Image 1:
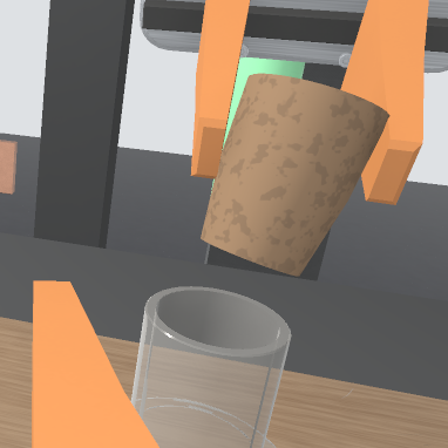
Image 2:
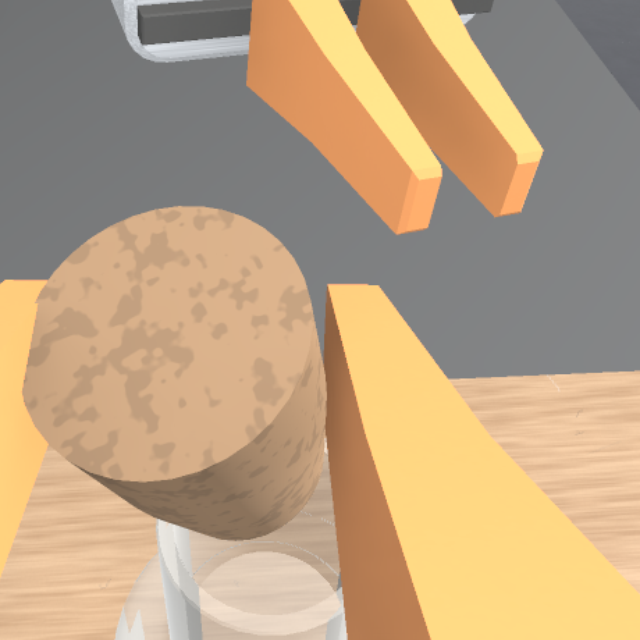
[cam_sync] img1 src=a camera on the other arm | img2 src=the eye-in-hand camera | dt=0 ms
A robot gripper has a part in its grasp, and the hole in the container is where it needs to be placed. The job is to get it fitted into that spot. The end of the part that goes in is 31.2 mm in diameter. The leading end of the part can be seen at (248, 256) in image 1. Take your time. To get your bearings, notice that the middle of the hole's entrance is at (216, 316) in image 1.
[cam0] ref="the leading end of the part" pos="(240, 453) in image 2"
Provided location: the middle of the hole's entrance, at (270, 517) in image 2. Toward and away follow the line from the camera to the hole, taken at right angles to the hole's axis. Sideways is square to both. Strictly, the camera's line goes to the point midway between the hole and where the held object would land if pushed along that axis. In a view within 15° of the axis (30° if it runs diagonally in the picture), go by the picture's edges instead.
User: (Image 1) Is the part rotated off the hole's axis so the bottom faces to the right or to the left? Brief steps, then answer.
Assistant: Bottom at (248, 256)
30 mm back along its center line: (297, 142)
If it were straight, that would be at (273, 137)
The difference has a component of 25.1 px to the right
At about 4.51 px/mm, that's 25.1 / 4.51 = 5.6 mm
Its top leans asin(5.6 / 30) = 11° that way, so its bottom points to the left
Answer: left
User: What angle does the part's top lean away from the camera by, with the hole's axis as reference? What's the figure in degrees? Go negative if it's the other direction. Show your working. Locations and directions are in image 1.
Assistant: If it were straight, the part would be seen about 70° from end-on
It's seen about 86° from end-on
Its top leans 86 - 70 = 16° further from the camera, so its bottom points nearer to the camera
Answer: 16
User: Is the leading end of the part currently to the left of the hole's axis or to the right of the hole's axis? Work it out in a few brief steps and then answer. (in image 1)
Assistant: Bottom at (248, 256), hole at (216, 316)
Gap along the axis ≈ 18.3 mm
Pushed straight in, it lands at (235, 320)
Its miss has a component of 19.0 px to the right
Scale that way ≈ 4.02 px/mm
Offset = 19.0 / 4.02 = 4.7 mm
Answer: right
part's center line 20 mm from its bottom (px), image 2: (208, 402)
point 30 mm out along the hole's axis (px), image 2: (274, 404)
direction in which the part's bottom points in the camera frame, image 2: [0.19, 0.55, 0.81]
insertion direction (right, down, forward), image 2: [-0.02, 0.76, 0.65]
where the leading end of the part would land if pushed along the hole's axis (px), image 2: (241, 518)
